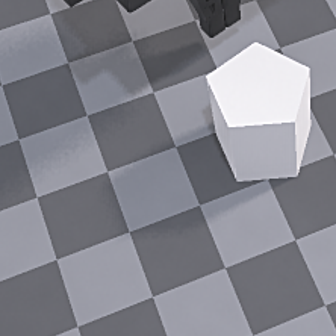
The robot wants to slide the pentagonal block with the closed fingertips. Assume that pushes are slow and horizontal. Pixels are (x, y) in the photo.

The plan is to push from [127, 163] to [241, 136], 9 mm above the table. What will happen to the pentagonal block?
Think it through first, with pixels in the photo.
In the photo, it goes mostly right.
The center of mass is at [261, 116]. Projected to the push's height, it's at [263, 132].
The push's line passes through the center of mass.
Pushing right, through the center of mass, slides it with almost no turn.
Answer: It slides along with almost no turn.
